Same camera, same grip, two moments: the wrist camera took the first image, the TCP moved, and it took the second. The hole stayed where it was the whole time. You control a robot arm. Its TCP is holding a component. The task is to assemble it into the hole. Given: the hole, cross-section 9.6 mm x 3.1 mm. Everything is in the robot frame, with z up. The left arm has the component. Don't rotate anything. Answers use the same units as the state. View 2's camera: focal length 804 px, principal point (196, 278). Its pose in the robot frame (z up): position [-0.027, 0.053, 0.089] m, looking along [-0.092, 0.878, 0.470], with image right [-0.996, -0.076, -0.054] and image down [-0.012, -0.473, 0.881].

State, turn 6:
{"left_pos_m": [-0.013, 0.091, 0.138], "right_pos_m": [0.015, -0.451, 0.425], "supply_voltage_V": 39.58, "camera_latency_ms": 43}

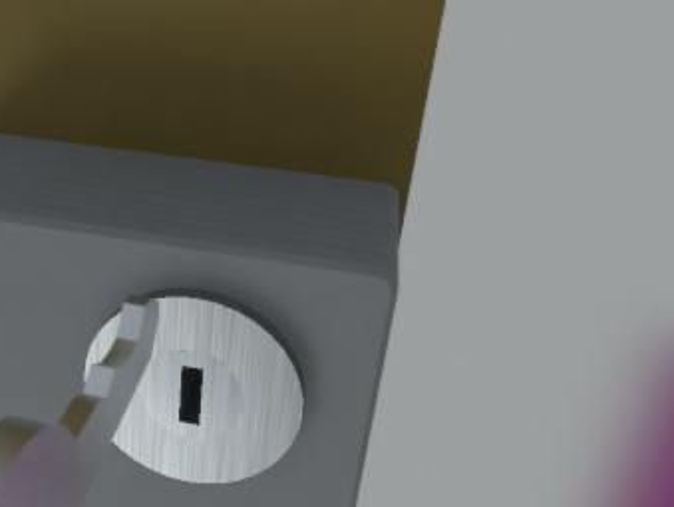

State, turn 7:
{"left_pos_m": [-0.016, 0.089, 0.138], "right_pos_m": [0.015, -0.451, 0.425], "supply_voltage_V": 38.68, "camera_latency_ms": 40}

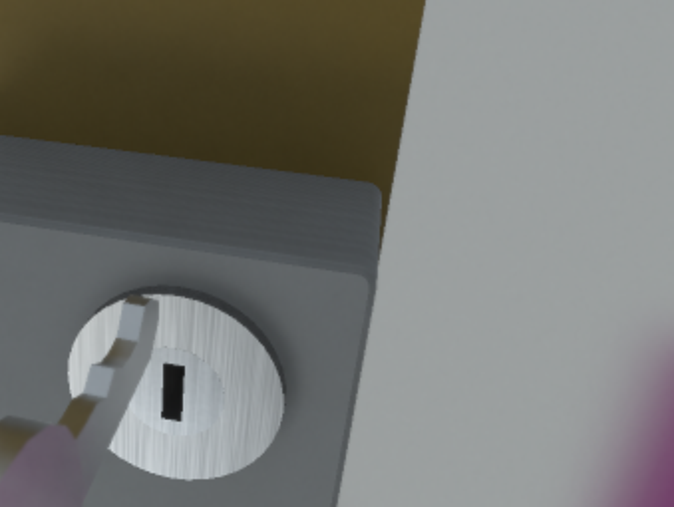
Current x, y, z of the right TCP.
[0.015, -0.451, 0.425]
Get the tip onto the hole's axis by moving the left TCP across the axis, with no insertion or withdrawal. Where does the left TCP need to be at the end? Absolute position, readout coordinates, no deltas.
[-0.016, 0.089, 0.160]
